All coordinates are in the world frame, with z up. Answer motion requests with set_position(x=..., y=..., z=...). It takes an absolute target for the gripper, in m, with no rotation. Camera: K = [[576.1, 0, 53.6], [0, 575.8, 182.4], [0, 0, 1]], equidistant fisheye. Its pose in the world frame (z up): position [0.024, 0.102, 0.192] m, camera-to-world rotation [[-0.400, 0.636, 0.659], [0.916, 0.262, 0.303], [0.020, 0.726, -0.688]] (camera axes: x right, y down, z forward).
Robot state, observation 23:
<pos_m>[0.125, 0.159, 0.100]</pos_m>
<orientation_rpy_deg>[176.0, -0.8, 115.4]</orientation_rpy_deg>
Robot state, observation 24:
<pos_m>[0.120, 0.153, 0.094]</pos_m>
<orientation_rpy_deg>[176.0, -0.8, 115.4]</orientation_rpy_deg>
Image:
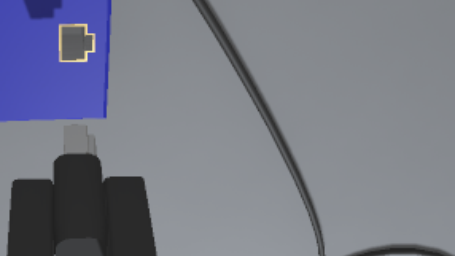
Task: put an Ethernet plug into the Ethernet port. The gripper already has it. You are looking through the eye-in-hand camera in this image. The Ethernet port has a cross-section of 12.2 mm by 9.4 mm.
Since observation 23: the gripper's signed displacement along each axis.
[-0.005, -0.006, -0.006]
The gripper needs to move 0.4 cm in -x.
set_position(x=0.116, y=0.153, z=0.094)
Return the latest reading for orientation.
[176.0, -0.8, 115.4]
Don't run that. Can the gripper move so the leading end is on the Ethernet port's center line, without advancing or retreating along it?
set_position(x=0.105, y=0.146, z=0.094)
